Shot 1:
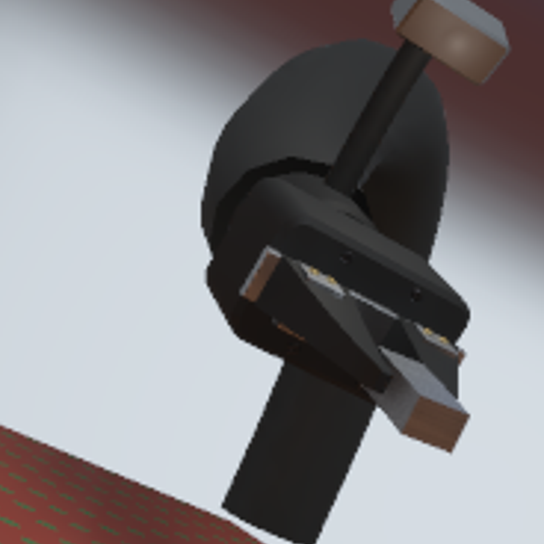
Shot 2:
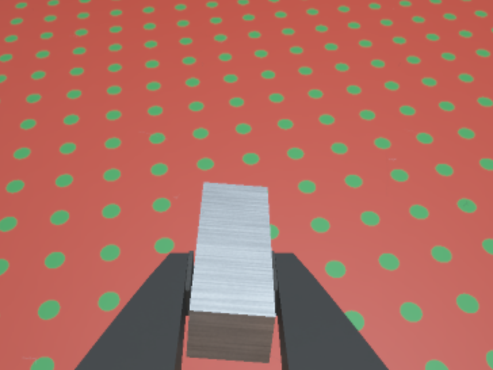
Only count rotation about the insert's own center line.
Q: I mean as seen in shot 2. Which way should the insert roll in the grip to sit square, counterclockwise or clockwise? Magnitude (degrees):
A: Counterclockwise, 4.5°

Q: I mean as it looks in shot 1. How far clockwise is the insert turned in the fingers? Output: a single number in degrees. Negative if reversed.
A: -4.5

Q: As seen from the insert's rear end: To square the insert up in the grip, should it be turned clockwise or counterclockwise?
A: Counterclockwise

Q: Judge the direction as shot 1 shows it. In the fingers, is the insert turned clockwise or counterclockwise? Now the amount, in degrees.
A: Counterclockwise, 4.5°

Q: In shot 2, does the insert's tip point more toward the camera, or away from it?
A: Away
